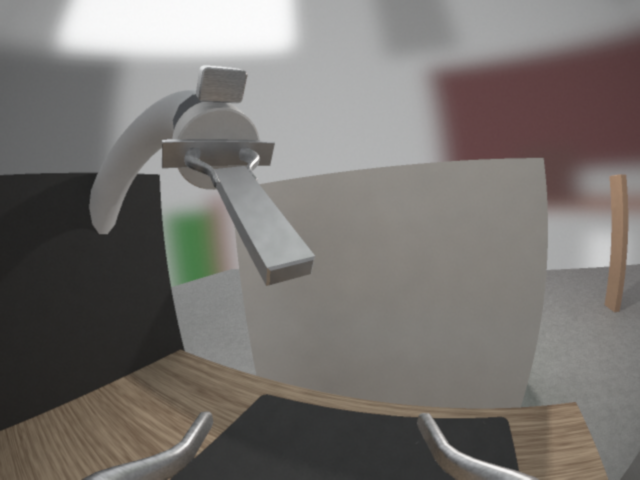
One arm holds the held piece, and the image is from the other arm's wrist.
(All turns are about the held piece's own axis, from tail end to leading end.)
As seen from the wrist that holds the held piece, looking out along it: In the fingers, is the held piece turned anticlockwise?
No
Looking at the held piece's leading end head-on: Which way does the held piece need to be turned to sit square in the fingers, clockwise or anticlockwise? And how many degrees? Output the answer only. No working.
Clockwise, 5°
